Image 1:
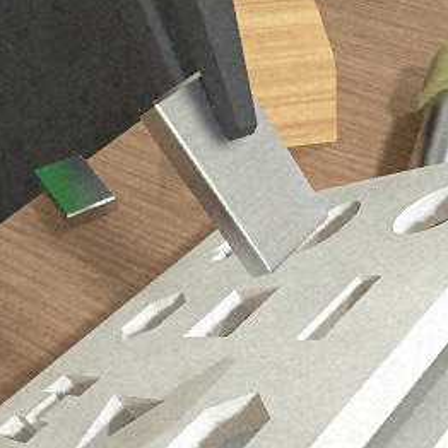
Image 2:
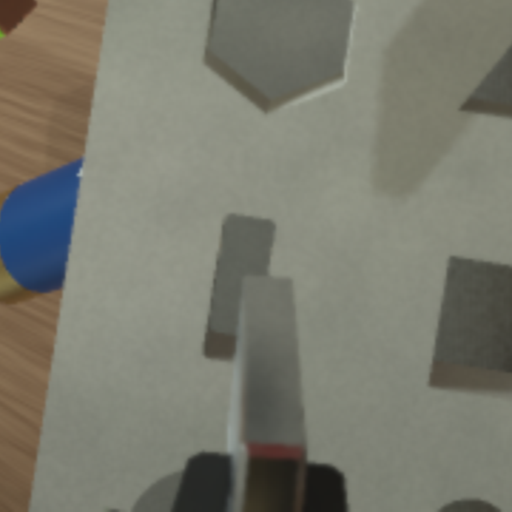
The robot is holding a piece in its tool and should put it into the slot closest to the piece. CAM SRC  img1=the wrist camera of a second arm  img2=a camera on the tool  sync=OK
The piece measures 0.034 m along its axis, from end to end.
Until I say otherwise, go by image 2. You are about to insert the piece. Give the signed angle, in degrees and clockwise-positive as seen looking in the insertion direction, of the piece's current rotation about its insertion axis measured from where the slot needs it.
-3°
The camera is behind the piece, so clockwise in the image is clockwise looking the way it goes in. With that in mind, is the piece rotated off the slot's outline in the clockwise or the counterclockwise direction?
It's rotated off in the counterclockwise direction.
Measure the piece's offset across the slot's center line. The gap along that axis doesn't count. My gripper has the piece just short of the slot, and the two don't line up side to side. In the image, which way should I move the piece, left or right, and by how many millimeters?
Left, 3.9 mm
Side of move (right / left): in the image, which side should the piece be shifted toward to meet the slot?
Left
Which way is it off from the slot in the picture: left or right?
Right
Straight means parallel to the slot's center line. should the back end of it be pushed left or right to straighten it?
left
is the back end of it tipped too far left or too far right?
right
